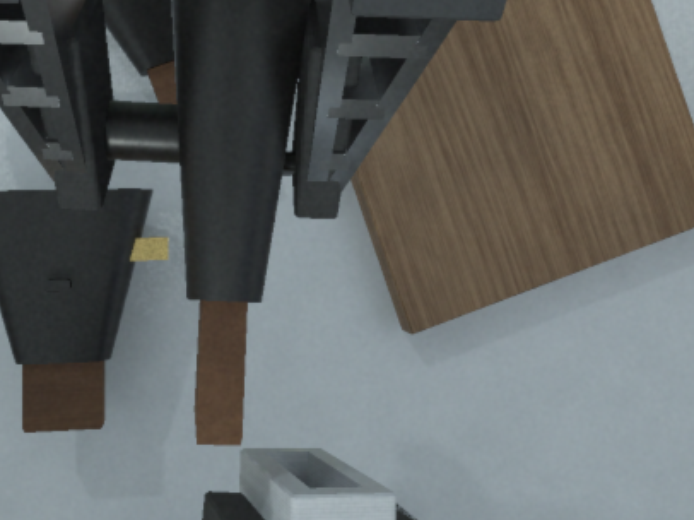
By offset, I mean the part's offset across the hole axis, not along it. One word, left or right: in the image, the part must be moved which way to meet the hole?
right
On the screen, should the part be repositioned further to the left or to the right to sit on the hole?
It should be repositioned further to the right.
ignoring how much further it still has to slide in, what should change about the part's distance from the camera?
make it farther
